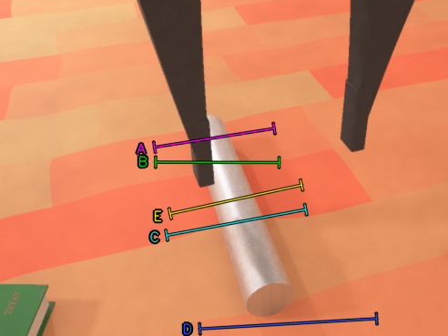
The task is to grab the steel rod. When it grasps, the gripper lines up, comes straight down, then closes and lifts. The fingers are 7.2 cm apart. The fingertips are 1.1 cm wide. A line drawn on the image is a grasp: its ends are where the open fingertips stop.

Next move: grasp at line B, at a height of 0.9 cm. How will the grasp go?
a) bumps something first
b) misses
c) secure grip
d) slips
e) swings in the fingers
e
